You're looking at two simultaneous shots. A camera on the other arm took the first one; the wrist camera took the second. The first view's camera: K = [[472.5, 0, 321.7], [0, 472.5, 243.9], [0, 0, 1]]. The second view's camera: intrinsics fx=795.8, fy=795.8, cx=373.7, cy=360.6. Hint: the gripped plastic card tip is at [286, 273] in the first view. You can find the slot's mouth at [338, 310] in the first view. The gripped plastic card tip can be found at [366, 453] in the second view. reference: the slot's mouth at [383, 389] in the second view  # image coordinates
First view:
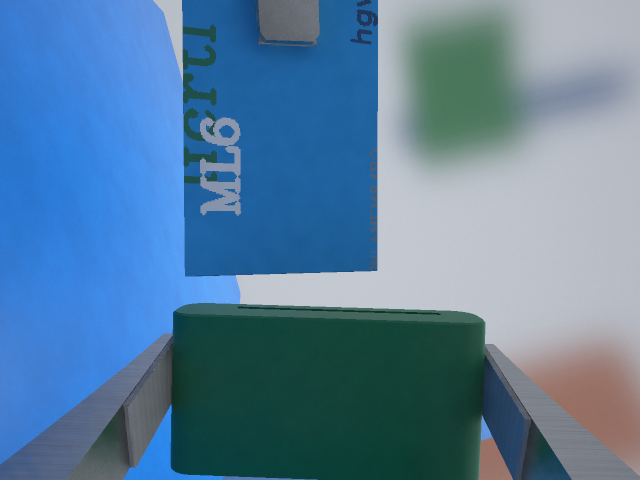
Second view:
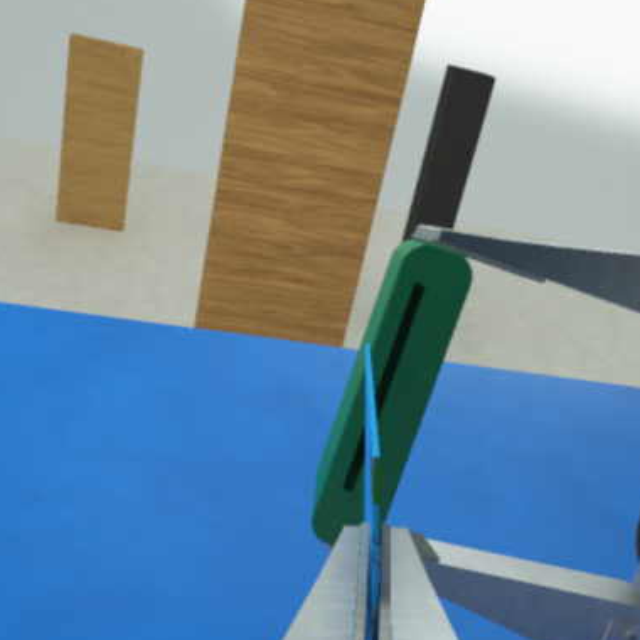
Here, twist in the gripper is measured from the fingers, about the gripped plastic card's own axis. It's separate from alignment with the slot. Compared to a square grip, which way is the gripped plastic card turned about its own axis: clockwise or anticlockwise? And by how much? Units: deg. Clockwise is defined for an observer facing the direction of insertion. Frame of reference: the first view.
2 deg anticlockwise
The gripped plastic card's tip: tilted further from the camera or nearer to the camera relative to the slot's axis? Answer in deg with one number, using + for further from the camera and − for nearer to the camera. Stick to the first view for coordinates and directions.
0
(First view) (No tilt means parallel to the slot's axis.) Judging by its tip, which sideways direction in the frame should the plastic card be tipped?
Left
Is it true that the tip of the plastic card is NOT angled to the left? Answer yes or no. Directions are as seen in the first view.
yes
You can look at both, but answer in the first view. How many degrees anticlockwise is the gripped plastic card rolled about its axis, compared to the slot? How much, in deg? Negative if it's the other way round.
19
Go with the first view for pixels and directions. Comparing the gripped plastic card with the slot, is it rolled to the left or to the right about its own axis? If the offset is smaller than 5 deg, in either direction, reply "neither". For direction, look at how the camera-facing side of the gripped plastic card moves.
Right
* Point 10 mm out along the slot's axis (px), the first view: [339, 274]
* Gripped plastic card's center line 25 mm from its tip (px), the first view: [286, 182]
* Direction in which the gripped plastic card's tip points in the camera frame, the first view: [0.00, 1.00, 0.03]
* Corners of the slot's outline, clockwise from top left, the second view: [414, 282], [425, 286], [352, 492], [342, 488]
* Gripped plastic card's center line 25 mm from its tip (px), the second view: [368, 489]
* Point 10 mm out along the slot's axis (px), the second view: [385, 397]
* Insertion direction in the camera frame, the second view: [-0.04, -0.17, 0.99]
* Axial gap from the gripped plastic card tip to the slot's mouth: 10 mm
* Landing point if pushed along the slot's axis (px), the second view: [365, 442]
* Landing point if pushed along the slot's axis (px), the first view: [285, 309]
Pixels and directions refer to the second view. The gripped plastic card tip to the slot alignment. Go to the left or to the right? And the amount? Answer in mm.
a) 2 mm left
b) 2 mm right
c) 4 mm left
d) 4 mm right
d
